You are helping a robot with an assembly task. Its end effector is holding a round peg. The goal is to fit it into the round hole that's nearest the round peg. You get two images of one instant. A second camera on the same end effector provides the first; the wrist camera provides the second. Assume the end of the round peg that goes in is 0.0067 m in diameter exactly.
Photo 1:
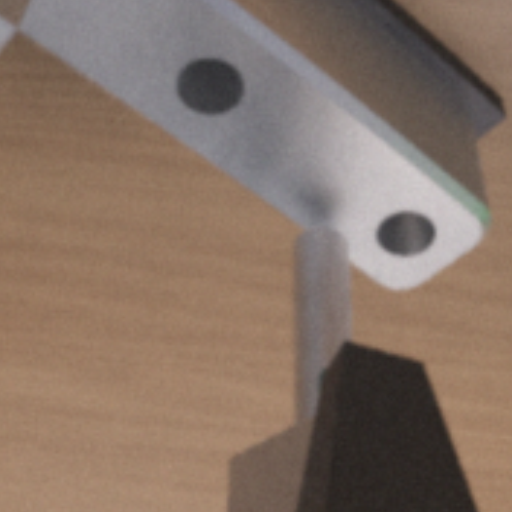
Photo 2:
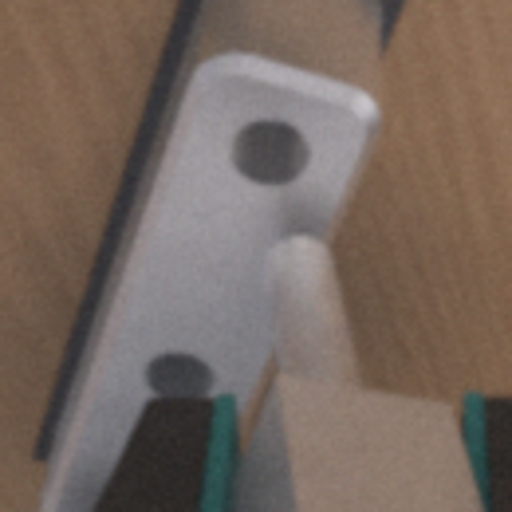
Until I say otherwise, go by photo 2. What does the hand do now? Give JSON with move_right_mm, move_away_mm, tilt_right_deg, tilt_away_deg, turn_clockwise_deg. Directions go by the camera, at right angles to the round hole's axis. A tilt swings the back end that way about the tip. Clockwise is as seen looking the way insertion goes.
{"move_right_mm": -3.4, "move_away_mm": -10.2, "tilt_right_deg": -9, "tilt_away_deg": 6, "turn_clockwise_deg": 0}
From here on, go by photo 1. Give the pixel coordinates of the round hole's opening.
[405, 234]
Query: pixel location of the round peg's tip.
[320, 239]
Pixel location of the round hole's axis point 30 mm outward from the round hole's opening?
[421, 427]
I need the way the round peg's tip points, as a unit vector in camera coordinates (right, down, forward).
[-0.02, -0.86, 0.51]
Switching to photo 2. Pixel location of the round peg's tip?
[296, 261]
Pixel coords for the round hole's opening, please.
[270, 153]
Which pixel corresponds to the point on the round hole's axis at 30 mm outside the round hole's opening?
[246, 373]
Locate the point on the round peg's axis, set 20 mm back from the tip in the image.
[322, 390]
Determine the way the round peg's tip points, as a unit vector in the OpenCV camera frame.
[-0.03, -0.49, 0.87]
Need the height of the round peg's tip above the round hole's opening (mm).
3
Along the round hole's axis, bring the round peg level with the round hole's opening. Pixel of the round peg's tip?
[298, 240]
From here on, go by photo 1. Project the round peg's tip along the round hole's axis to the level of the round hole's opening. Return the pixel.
[320, 221]
